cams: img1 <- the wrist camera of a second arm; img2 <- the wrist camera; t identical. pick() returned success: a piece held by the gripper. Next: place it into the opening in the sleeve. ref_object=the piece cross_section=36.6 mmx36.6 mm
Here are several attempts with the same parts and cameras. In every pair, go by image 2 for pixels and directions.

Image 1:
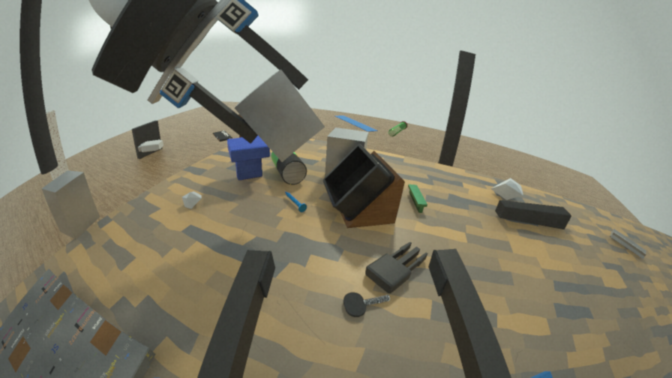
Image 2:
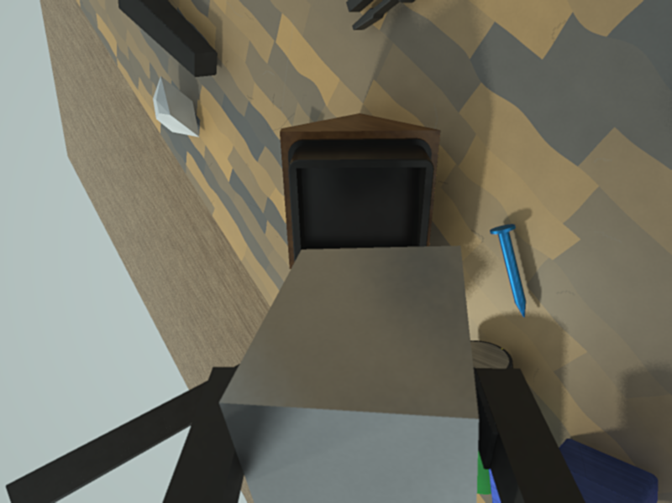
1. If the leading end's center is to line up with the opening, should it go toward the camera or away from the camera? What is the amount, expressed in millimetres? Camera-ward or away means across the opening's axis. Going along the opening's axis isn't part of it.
Toward, 1.3 mm

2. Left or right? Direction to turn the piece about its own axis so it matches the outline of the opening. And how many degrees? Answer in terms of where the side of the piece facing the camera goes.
Right, 7°

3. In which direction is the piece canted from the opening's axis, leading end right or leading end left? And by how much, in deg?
Right, 10°

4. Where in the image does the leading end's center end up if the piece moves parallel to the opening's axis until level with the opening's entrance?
(373, 228)

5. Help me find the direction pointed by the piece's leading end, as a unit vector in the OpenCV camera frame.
[0.20, -0.48, 0.86]

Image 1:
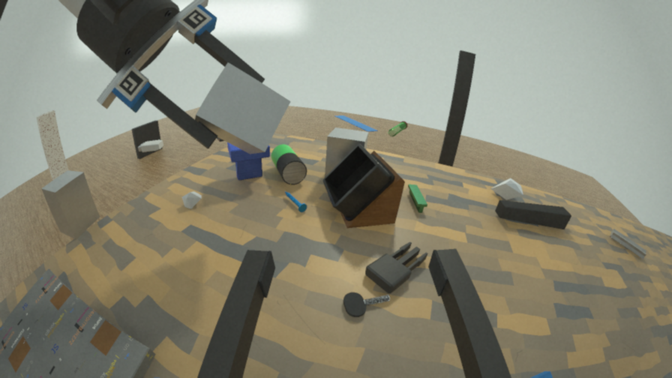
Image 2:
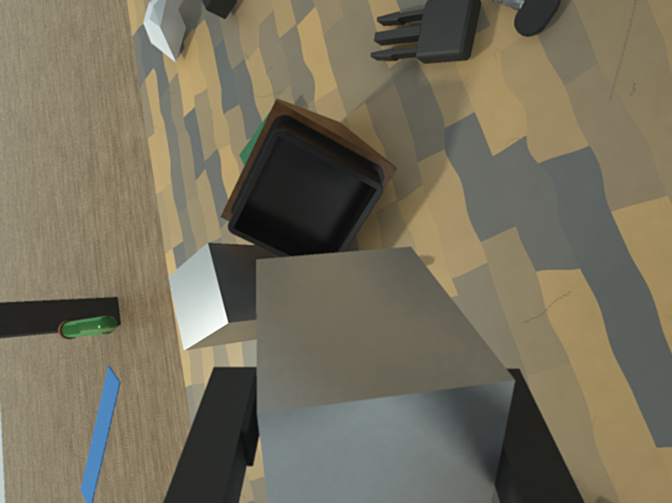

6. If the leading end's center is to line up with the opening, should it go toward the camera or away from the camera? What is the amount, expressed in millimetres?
Toward, 0.7 mm

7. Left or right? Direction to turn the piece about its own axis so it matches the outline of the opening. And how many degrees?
Right, 30°

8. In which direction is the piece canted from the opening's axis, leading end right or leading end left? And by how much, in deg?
Left, 9°

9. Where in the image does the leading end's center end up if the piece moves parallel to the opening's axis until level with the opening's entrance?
(336, 214)

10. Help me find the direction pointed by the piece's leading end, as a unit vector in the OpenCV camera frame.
[-0.16, -0.41, 0.90]

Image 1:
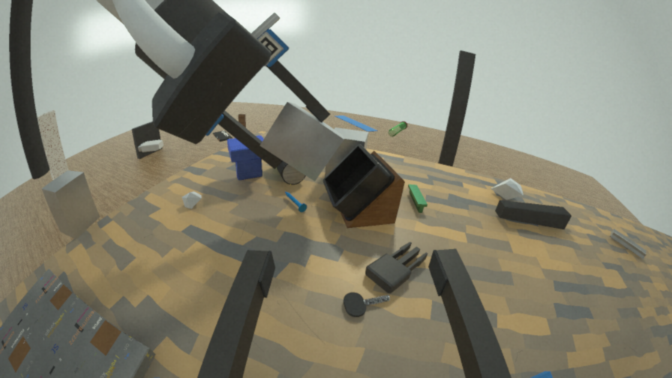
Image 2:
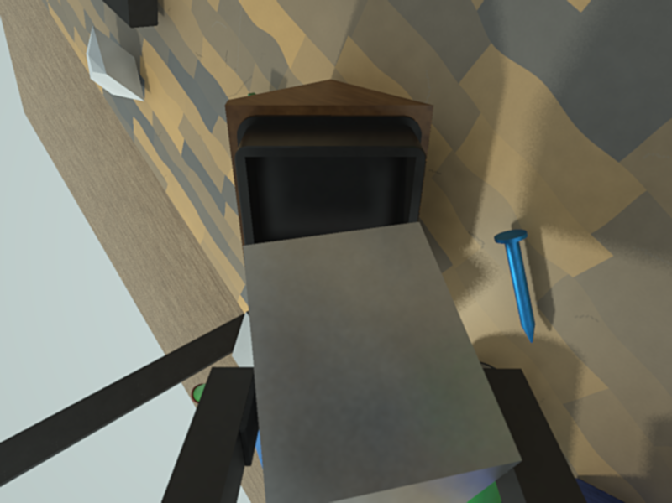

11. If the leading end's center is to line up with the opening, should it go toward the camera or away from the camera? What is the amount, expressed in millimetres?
Toward, 3.1 mm

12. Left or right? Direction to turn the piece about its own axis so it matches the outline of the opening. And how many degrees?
Right, 1°

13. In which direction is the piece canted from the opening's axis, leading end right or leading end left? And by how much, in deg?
Left, 9°

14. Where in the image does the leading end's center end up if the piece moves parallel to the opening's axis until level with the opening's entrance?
(330, 240)

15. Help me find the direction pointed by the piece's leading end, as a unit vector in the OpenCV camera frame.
[-0.19, -0.76, 0.62]
